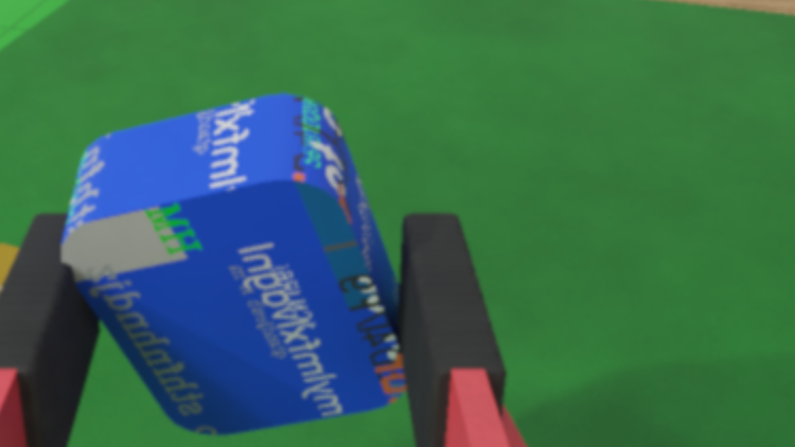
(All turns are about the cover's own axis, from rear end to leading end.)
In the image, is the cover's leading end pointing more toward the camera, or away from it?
away
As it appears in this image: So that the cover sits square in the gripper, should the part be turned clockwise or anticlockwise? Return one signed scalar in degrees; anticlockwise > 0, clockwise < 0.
-17
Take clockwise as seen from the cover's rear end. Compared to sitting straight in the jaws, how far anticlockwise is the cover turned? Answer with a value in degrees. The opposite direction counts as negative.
17
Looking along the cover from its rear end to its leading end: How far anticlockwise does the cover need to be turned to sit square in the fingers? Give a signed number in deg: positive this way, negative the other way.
-17
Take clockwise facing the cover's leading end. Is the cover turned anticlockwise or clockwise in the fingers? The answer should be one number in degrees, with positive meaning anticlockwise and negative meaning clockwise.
-17
